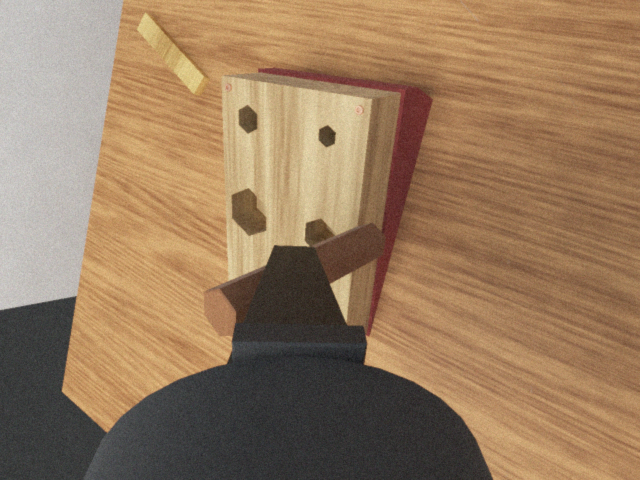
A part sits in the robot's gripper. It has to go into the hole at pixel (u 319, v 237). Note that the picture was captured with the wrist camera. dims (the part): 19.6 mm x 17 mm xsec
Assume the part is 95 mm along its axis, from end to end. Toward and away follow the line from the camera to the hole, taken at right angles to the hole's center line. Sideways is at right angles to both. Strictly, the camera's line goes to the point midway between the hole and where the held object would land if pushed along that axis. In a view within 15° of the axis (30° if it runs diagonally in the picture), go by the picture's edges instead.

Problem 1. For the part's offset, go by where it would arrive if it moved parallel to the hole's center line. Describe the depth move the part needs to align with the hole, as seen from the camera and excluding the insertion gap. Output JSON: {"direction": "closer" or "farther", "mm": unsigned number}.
{"direction": "farther", "mm": 28.7}
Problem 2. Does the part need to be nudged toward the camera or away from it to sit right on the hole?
Away from it
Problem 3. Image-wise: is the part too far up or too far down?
Too far down
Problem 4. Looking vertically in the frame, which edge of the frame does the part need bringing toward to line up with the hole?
The top edge
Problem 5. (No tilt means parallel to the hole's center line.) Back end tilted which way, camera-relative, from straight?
Away from the camera.
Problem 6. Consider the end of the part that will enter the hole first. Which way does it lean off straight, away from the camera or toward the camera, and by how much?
Toward the camera, 3°
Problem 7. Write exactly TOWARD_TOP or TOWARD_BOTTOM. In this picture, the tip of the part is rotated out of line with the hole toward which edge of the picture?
TOWARD_BOTTOM
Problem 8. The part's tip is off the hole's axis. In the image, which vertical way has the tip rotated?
Down
